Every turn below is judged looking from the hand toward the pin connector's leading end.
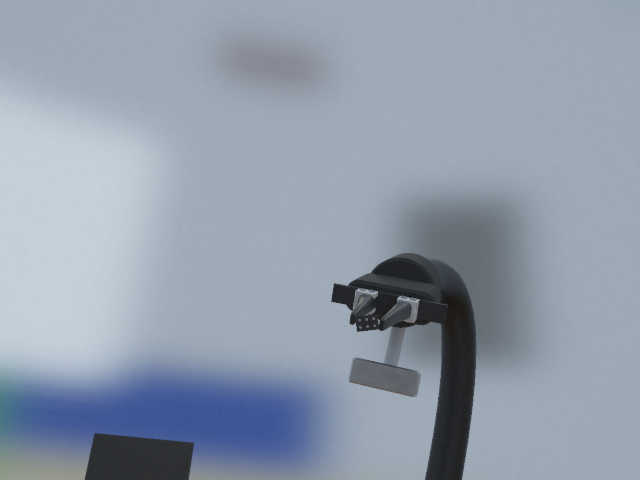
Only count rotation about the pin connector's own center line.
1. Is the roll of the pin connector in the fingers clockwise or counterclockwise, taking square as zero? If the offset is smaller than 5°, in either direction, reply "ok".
Clockwise
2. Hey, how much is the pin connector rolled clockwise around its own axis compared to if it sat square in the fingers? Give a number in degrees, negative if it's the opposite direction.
18
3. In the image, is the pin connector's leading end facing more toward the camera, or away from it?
Toward
